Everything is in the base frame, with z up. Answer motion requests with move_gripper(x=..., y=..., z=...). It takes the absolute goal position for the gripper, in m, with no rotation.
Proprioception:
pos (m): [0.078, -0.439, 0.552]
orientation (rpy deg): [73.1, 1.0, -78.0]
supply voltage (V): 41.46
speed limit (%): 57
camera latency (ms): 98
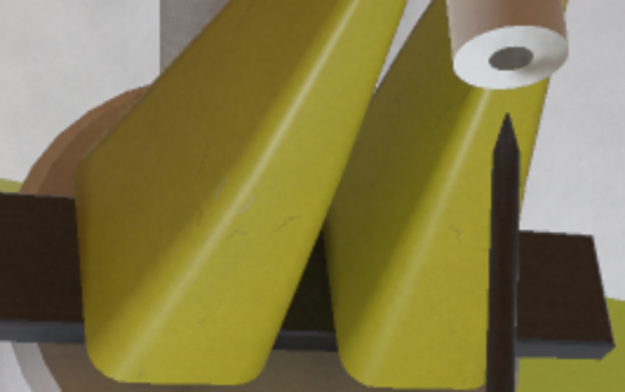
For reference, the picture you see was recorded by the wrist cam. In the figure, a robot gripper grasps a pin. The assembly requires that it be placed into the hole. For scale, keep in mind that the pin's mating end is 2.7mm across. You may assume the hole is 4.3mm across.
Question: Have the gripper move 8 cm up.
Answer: move_gripper(x=0.078, y=-0.439, z=0.632)
